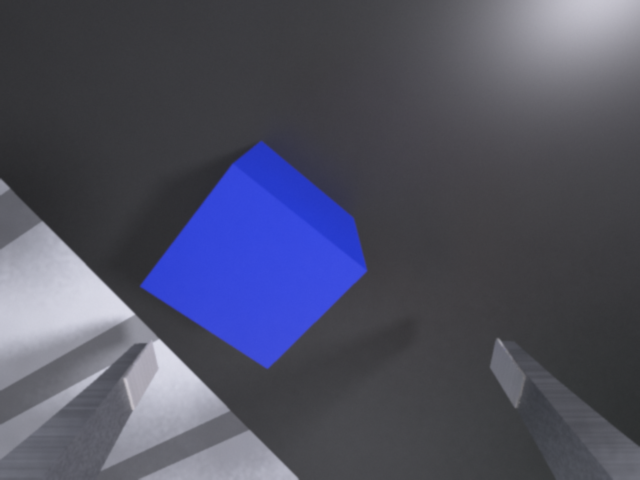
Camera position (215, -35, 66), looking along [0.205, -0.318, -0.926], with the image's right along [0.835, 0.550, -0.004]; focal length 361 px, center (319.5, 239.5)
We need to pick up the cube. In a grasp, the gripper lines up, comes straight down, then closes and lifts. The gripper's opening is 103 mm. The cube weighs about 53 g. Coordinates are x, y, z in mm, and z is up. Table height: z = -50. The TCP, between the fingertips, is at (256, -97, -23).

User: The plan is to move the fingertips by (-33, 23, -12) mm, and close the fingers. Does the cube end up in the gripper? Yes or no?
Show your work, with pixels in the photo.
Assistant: Open fingertips: (101, 228) and (447, 225)
Their height above the table: 15 mm
Way in: clear.
The fingers overlap it by 24 mm from their tips.
Width at the pads: 53 mm
Once gripped, the pads press on it head-on.
Weight: about 53 g
Center of mass: (264, 246), 5 mm horizontally from the middle of where it's gripped
The pads can hold that.
Answer: Yes
